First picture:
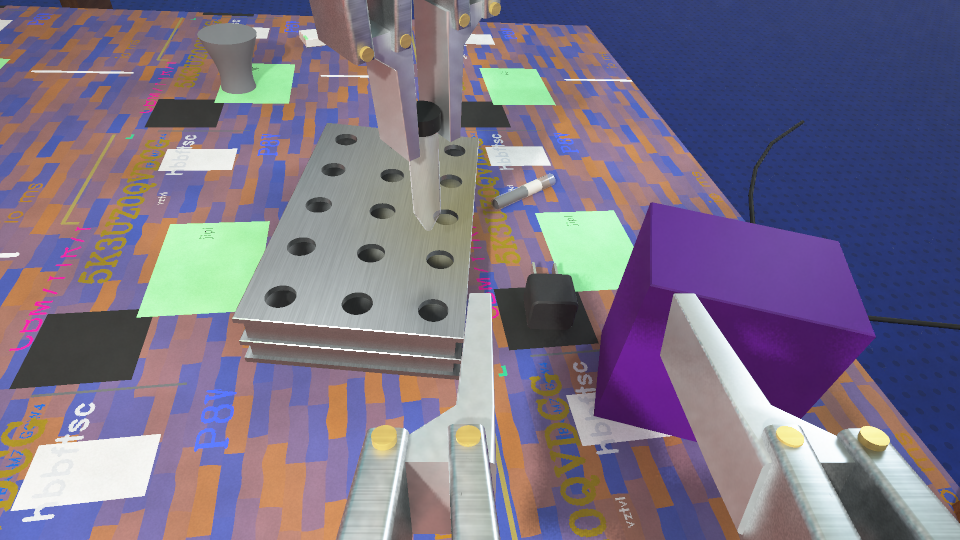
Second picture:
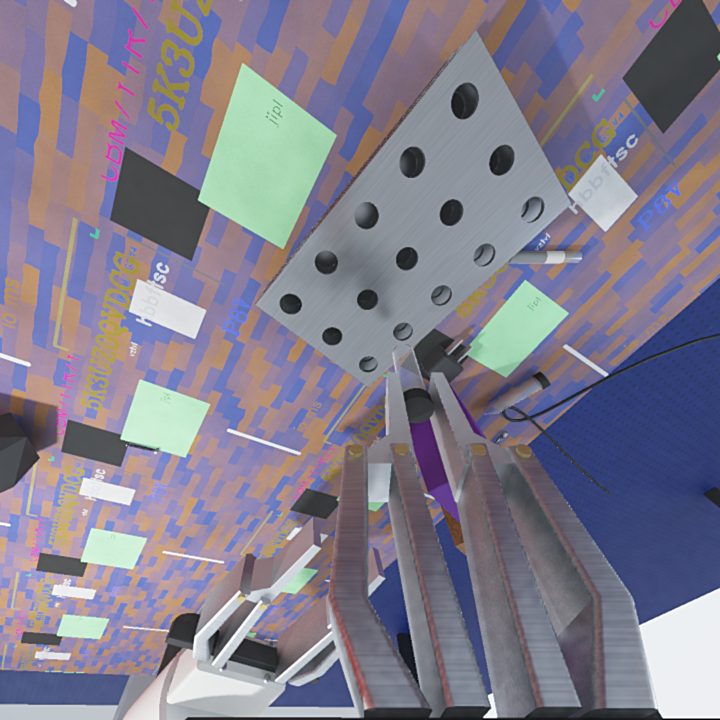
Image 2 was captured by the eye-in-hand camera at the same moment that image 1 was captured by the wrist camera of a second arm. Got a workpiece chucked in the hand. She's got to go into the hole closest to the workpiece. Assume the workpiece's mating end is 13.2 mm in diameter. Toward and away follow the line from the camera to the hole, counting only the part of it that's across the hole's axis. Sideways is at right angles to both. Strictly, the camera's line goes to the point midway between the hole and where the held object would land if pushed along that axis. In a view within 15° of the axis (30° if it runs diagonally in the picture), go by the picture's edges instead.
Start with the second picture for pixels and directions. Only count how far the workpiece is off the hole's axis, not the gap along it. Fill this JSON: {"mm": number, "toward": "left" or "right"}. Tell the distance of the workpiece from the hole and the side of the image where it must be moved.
{"mm": 5.0, "toward": "right"}
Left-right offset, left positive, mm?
5.0 mm
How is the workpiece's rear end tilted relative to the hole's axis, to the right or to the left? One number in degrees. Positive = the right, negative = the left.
-5
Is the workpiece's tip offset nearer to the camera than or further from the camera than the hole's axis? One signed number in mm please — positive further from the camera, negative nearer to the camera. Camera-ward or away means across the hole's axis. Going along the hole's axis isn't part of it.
-5.1
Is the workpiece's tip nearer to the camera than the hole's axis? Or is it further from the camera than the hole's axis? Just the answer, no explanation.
Nearer
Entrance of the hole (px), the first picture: (440, 259)
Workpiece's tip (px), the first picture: (428, 228)
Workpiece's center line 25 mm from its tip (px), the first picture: (425, 188)
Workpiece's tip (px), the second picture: (400, 344)
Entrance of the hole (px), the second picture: (403, 331)
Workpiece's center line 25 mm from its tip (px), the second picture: (405, 364)
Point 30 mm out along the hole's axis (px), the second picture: (413, 352)
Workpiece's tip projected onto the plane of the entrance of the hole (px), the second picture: (393, 329)
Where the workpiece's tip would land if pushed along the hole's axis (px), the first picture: (427, 262)
